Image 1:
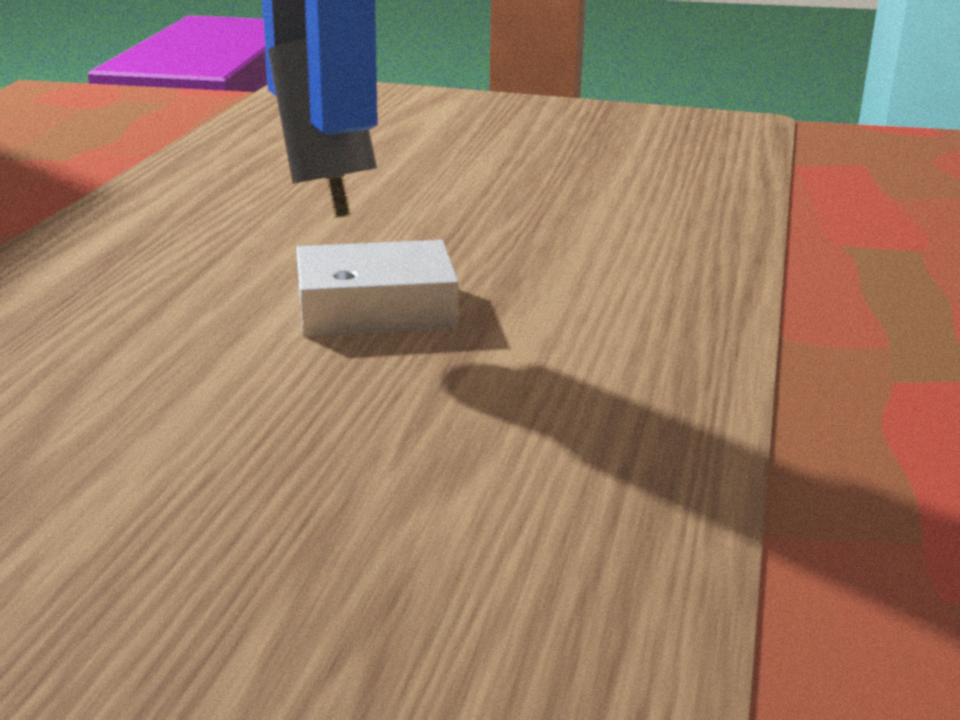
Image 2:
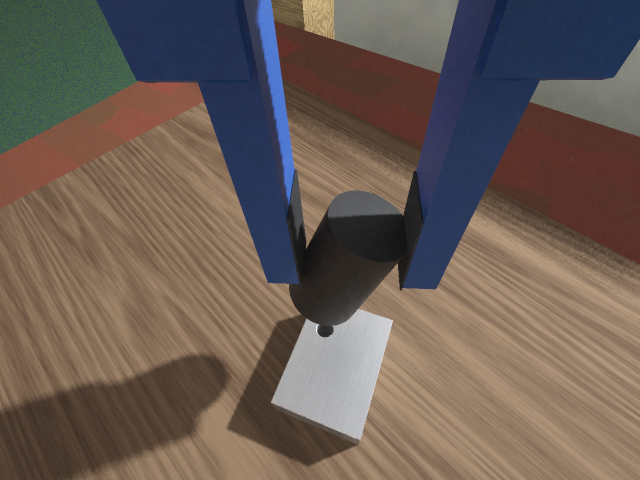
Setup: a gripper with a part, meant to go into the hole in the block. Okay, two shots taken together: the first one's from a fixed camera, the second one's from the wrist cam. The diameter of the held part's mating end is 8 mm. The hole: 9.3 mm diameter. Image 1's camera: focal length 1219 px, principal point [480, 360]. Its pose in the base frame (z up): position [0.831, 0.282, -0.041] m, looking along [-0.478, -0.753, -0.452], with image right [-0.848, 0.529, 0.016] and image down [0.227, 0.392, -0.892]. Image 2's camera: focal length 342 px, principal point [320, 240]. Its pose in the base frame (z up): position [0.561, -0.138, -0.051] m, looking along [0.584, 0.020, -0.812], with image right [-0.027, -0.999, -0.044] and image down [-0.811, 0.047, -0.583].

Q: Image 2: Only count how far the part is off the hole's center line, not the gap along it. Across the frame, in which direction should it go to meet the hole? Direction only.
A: right
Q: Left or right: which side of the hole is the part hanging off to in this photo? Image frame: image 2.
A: left
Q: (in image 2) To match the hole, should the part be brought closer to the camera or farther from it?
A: Closer
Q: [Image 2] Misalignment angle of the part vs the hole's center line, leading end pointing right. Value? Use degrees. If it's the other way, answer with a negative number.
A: -20.2
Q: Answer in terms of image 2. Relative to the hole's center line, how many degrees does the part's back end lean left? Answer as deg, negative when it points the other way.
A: -20.2
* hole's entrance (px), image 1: [344, 275]
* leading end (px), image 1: [343, 217]
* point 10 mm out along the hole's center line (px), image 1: [343, 252]
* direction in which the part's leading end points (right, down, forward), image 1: [0.18, 0.97, 0.17]
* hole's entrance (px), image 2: [324, 328]
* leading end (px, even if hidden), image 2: [314, 306]
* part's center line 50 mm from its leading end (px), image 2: [351, 251]
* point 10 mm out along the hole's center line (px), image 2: [324, 321]
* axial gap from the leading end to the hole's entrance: 26.8 mm
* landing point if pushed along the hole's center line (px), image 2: [317, 326]
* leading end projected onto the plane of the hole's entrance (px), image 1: [345, 279]
